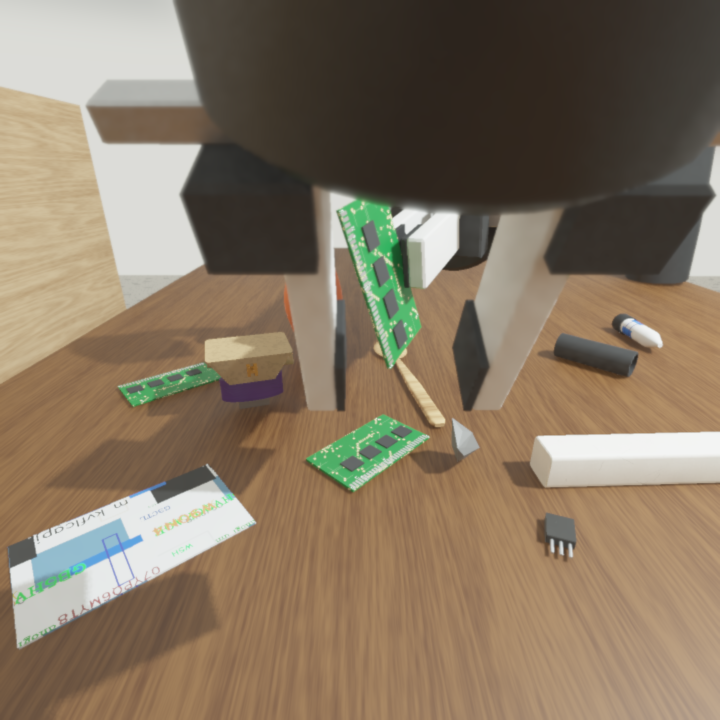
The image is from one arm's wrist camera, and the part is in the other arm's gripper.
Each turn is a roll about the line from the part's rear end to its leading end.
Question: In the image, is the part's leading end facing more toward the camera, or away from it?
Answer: Toward
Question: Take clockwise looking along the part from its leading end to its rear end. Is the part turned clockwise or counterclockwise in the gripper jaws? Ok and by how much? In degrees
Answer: Counterclockwise, 13°
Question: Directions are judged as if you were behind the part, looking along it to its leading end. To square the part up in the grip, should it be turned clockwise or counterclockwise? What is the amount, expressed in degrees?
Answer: Counterclockwise, 13°
